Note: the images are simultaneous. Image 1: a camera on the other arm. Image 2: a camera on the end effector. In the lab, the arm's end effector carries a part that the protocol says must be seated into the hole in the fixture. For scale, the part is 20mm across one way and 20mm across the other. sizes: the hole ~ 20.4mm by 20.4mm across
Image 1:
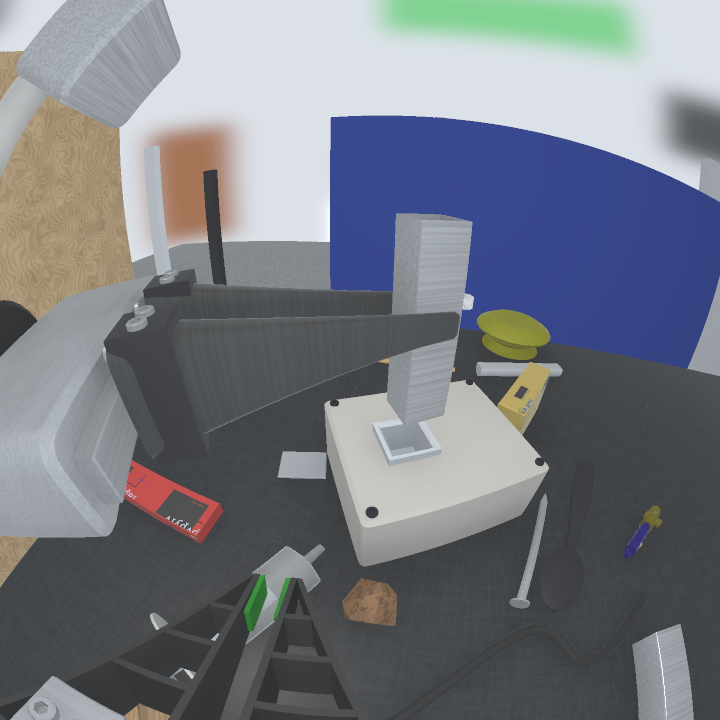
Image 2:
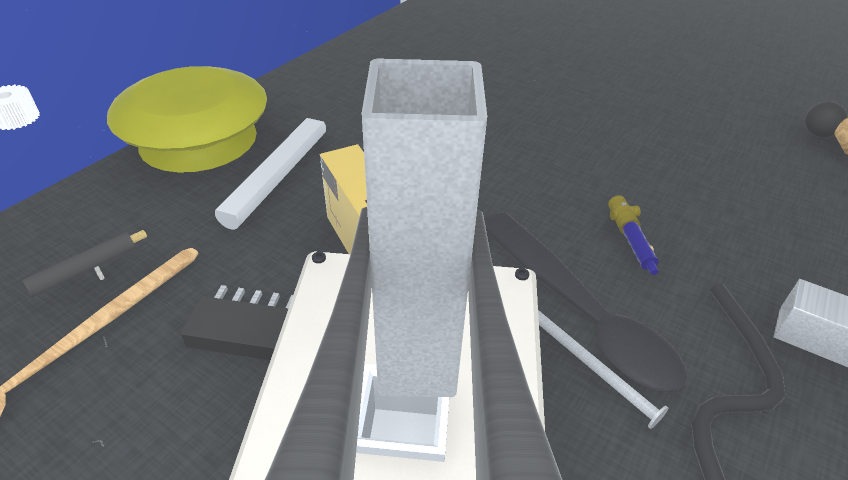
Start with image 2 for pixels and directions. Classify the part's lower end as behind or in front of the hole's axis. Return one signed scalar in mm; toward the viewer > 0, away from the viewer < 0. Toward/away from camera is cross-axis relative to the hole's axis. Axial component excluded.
1

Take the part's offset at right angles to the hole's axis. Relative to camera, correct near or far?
Far

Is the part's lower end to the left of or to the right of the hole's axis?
right

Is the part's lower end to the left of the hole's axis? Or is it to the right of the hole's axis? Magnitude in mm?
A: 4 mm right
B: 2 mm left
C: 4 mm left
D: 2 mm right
A

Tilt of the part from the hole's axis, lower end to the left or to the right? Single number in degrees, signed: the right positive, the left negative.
0

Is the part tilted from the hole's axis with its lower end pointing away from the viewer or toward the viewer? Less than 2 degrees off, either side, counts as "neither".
neither

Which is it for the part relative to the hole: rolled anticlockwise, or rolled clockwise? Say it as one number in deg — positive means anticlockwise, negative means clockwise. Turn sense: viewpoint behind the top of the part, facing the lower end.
5

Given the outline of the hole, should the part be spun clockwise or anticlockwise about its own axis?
clockwise
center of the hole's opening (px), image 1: (406, 435)
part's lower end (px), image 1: (414, 406)
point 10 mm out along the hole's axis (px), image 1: (408, 420)
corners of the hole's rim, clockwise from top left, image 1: (380, 426), (417, 419), (433, 445), (393, 454)
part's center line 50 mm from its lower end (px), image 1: (427, 299)
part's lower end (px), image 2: (418, 363)
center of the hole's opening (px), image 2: (401, 406)
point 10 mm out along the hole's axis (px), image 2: (401, 386)
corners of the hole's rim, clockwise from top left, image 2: (372, 373), (439, 379), (433, 442), (361, 435)
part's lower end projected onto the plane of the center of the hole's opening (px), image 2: (417, 408)
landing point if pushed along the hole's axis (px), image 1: (409, 442)

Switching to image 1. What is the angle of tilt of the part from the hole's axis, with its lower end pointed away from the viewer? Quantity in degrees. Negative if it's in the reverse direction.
1
